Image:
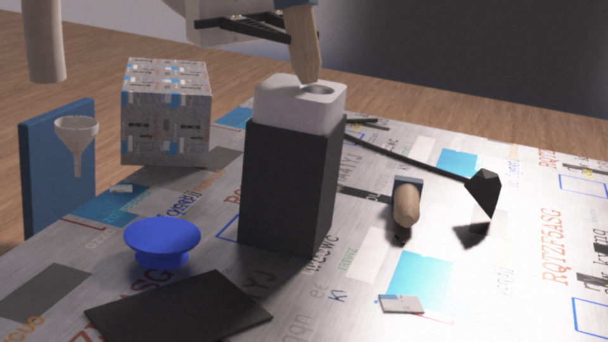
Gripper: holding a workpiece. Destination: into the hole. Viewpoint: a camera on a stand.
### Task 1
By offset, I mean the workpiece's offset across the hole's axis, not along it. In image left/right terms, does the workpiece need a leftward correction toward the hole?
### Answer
No
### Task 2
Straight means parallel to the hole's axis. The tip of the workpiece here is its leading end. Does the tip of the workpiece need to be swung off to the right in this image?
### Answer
No.
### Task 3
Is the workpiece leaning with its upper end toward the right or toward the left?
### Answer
Its upper end is leaning toward the left.
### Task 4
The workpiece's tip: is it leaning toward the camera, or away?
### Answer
toward
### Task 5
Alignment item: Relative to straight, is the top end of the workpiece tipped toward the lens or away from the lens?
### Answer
The top end is tipped 14° away from the lens.
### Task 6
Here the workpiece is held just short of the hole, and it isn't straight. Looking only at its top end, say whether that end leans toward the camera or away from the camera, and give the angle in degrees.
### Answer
Away from the camera, 14°
